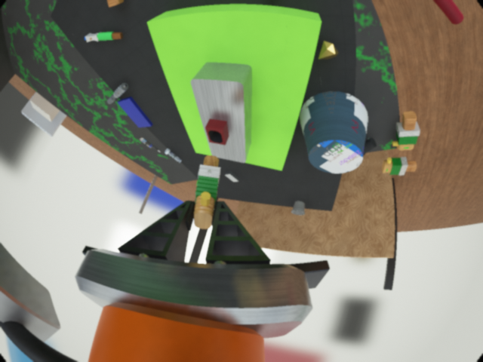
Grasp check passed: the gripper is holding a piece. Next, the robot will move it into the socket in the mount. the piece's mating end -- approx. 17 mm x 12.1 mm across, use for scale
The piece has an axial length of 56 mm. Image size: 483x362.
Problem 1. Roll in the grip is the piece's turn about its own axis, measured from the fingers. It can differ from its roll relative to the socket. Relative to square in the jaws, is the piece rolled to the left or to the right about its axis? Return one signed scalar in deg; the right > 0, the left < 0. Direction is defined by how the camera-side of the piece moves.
12
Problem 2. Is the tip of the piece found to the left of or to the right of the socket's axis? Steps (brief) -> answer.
Tip at (211, 162), socket at (215, 137)
Gap along the axis ≈ 28.7 mm
Pushed straight in, it lands at (221, 136)
Its miss has a component of 5.7 px to the right
Scale that way ≈ 1.06 px/mm
Offset = 5.7 / 1.06 = 5.4 mm
=> Right
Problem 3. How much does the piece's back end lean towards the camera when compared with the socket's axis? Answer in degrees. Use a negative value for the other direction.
20
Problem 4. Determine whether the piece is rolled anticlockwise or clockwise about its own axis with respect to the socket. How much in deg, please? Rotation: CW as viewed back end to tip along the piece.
Clockwise, 12 deg
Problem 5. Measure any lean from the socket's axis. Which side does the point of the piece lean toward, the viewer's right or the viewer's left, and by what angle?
The viewer's left, 8°
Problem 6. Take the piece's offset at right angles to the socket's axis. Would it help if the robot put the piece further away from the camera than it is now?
Yes
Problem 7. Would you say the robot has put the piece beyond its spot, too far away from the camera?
No
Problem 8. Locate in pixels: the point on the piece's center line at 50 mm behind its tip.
(203, 213)
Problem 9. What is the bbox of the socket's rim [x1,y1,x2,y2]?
[208, 130, 222, 143]
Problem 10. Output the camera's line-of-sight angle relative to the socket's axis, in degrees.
56 deg
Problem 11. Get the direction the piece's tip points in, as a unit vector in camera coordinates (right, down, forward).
[0.00, -0.76, 0.64]
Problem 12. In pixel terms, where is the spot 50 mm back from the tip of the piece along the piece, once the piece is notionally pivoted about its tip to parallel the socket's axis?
(190, 217)
